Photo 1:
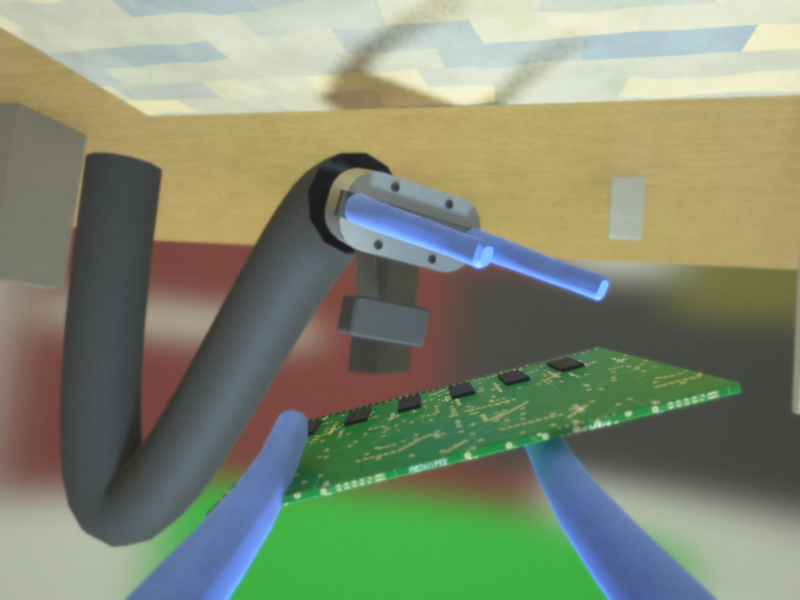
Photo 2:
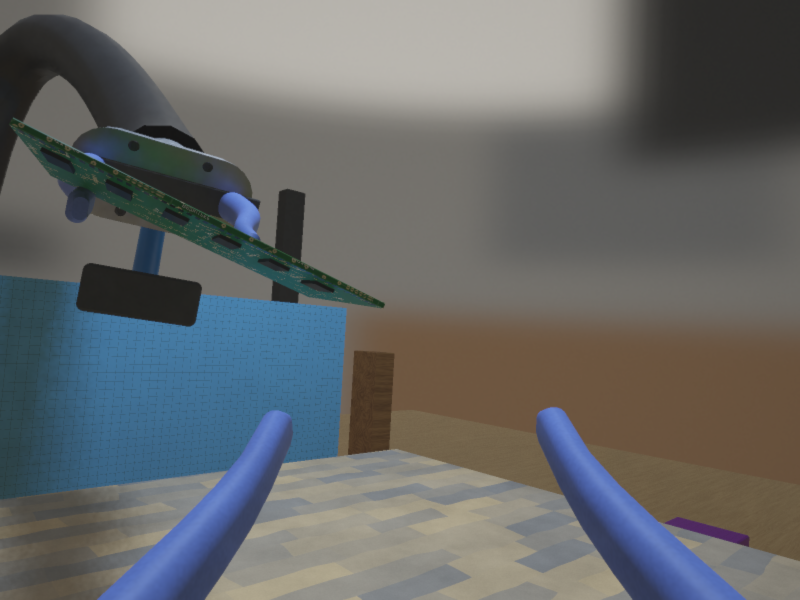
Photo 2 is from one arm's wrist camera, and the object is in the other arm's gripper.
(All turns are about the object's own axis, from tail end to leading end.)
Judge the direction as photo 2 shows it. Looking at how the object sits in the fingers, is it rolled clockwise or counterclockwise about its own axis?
clockwise
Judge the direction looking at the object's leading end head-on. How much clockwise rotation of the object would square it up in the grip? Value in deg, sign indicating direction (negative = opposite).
-13
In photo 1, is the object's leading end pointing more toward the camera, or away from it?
away
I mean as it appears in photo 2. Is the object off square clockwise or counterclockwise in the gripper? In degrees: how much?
13° clockwise
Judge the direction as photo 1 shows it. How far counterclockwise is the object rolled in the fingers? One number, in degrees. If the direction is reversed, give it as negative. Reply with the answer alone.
13
